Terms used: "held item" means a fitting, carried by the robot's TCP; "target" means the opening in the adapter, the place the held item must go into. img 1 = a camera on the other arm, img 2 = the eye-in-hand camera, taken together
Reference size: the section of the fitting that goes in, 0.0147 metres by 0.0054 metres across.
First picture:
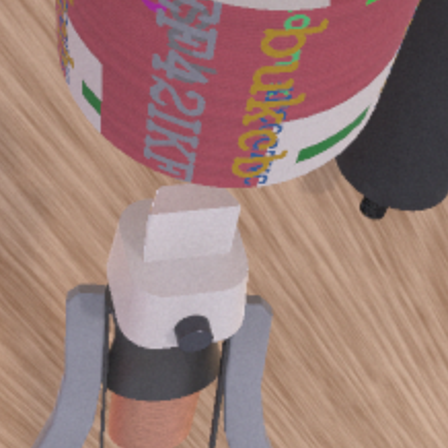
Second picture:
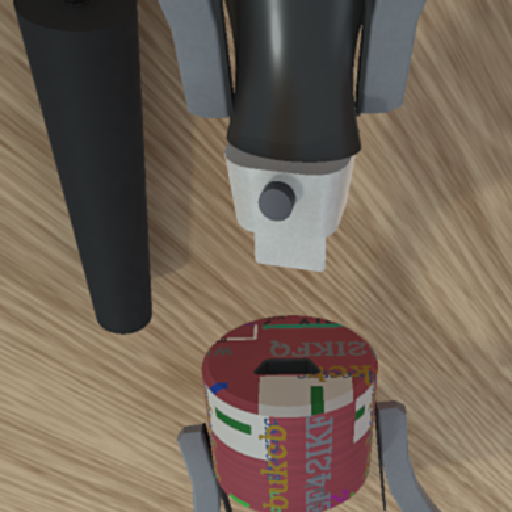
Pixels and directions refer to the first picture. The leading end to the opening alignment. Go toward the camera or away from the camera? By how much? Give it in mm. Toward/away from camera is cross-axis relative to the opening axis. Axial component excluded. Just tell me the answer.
1.6 mm away

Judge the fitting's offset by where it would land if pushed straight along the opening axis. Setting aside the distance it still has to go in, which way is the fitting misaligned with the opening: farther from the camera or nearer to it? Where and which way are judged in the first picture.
Nearer
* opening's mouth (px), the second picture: [287, 366]
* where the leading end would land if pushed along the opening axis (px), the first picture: [212, 84]
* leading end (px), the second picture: [292, 260]
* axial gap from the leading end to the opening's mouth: 27.2 mm
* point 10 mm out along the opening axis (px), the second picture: [286, 329]

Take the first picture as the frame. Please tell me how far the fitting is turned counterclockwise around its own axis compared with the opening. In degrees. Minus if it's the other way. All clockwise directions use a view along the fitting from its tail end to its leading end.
-13

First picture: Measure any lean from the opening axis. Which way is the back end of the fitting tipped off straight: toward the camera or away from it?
The back end is tipped toward the camera.

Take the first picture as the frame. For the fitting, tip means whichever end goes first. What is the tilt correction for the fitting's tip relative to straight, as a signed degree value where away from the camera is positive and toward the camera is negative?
-9°

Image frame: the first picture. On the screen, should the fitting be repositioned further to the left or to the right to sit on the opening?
It should be repositioned further to the right.

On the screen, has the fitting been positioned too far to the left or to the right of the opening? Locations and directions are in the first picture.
It has been positioned too far to the left.
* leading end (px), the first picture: [192, 196]
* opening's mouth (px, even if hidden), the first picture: [225, 76]
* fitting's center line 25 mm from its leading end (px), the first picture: [174, 291]
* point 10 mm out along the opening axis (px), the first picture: [216, 122]
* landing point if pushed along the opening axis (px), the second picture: [294, 369]

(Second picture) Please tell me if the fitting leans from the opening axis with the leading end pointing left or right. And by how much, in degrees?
1° left

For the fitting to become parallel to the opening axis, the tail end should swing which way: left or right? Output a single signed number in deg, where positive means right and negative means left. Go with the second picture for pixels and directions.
-1
